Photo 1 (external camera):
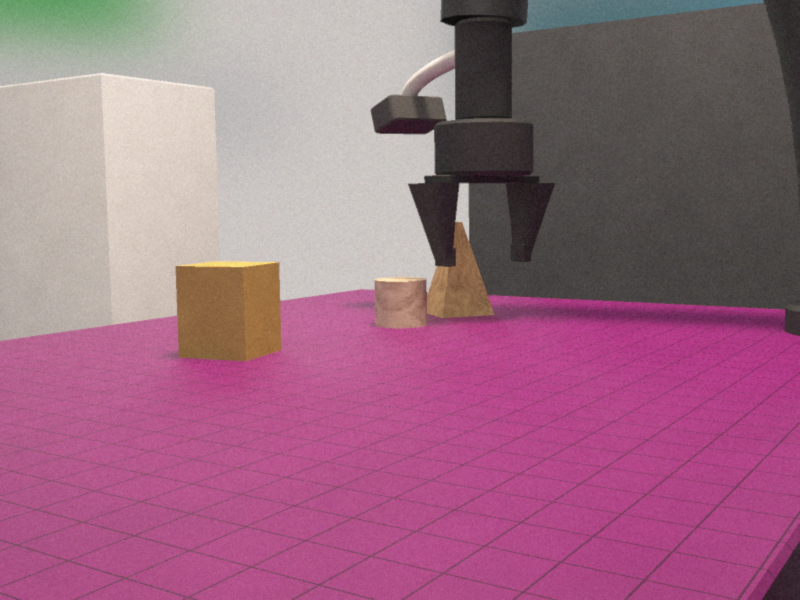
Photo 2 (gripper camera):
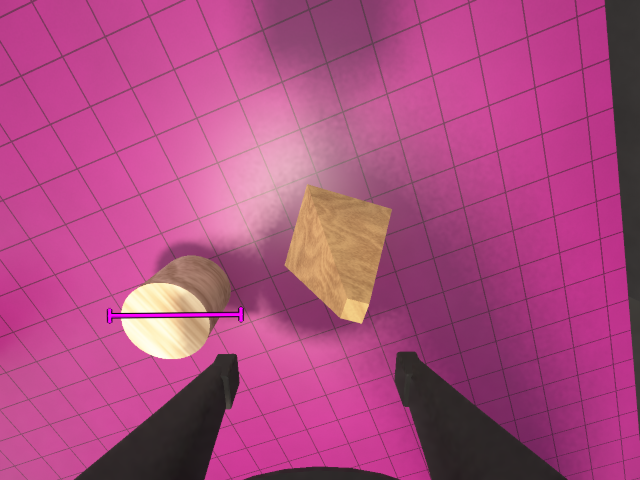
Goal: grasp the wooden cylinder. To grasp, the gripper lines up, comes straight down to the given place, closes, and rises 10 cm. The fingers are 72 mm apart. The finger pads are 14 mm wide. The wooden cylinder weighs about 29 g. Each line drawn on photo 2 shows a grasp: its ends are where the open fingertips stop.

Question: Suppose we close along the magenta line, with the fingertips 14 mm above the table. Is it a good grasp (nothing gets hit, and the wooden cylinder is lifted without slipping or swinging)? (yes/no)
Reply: yes
